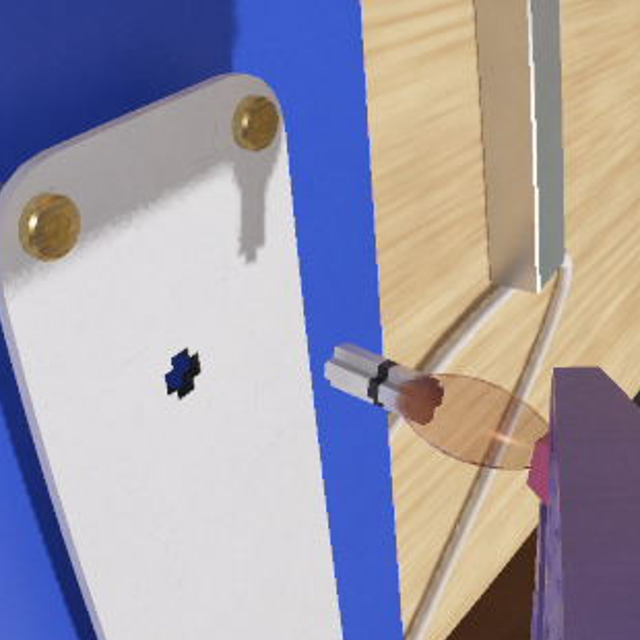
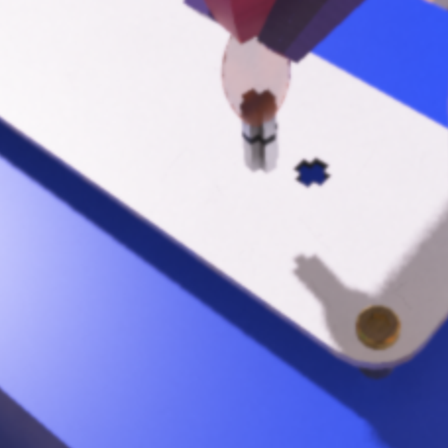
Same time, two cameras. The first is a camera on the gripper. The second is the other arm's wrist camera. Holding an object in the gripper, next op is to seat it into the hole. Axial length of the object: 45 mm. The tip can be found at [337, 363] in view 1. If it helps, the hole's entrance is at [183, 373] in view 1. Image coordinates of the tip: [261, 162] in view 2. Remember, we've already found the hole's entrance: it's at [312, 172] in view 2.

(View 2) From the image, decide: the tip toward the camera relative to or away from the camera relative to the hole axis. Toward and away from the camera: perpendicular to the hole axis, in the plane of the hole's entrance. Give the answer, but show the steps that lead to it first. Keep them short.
View 2: tip at [261, 162], hole at [312, 172]
View 1: tip at [337, 363], hole at [183, 373]
Let g be the gap along the axis, d the offset away from view 2's camera, and s the offset to the right in view 2
s ≈ -6.8 mm
In view 2 it looks 1.4 mm out along the axis: 0.6 g + 0.8 d + 0.03 s = 1.4
In view 1 it looks 14.2 mm out along the axis: 0.78 g - 0.07 d - 0.62 s = 14.2
Solving: g = 12.2 mm, d = -7.1 mm
Final answer: Toward
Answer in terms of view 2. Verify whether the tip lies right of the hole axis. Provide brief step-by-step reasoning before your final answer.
Tip at [261, 162], hole at [312, 172]
Gap along the axis ≈ 12.2 mm
Pushed straight in, it lands at [265, 215]
Its miss has a component of 48.2 px left
Scale that way ≈ 7.14 px/mm
Offset = 48.2 / 7.14 = 6.8 mm
Final answer: No
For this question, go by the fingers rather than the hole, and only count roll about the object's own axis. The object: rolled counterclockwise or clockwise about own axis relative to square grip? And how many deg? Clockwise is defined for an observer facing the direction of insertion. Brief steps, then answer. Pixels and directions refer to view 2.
Across its tip, its midline runs from [248, 170] to [275, 154]
Square in the fingers, that would run from [251, 172] to [272, 152]
So it's rolled about 14° clockwise
Final answer: Clockwise, 14°
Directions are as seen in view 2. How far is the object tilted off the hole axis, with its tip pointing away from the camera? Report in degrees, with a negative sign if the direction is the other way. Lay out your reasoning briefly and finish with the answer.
If it were straight, the object would be seen about 37° from end-on
It's seen about 43° from end-on
Its tail end leans 43 - 37 = 6° away from the camera, so its tip points toward the camera
Final answer: -6
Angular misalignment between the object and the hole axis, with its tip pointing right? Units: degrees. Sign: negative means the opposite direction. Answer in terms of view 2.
0
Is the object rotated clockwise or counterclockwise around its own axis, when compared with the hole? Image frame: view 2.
Clockwise
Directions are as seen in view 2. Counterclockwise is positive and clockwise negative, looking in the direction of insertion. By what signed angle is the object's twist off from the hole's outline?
-13°
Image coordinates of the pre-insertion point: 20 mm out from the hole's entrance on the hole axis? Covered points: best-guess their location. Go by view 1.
[347, 432]
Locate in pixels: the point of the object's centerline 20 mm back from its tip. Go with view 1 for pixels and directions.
[509, 435]
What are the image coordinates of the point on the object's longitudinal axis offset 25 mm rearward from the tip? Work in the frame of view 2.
[252, 16]
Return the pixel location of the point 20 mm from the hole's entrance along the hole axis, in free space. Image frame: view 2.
[310, 79]
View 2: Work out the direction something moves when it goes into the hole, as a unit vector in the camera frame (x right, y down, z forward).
[0.04, 0.69, 0.72]
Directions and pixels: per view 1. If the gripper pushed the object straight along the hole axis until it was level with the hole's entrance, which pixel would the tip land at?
[244, 334]
